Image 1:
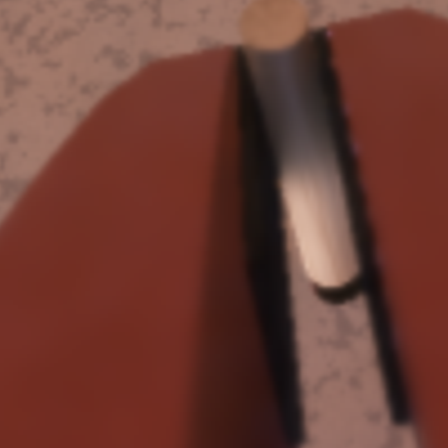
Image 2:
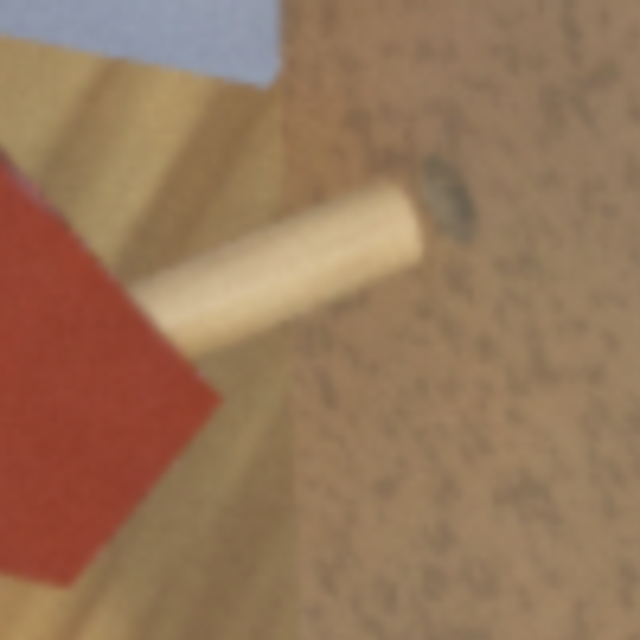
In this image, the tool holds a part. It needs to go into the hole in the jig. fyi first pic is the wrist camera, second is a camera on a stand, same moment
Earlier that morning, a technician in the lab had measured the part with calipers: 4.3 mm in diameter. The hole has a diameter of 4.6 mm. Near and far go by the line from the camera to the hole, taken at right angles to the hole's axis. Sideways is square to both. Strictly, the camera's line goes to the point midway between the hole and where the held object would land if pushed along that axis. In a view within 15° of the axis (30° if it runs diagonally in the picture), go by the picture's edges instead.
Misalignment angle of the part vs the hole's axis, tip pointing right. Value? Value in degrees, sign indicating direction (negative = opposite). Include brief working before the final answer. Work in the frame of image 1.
Tip at (332, 261)
30 mm back along its center line: (276, 34)
If it were straight, that would be at (231, 65)
The difference has a component of 53.8 px right
At about 15.93 px/mm, that's 53.8 / 15.93 = 3.4 mm
Its back end leans asin(3.4 / 30) = 7° that way, so its tip points left
So: -7

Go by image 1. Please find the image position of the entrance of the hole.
(339, 277)

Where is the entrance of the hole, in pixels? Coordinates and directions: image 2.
(449, 199)

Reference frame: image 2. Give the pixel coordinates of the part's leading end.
(399, 222)

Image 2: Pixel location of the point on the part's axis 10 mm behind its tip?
(217, 299)

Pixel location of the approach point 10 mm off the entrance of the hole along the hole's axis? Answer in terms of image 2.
(279, 280)

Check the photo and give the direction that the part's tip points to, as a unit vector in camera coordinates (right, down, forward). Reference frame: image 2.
[0.88, -0.43, 0.22]

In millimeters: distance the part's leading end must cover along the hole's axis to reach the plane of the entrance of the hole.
2.9 mm

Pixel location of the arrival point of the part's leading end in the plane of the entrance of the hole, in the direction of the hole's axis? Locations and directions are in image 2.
(447, 198)

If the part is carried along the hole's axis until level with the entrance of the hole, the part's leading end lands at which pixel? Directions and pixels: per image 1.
(340, 276)

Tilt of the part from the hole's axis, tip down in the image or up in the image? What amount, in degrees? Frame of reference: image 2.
down, 2°

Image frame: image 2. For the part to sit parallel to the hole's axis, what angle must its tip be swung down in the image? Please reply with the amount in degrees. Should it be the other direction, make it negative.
-2

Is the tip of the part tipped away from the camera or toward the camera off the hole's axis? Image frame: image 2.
toward
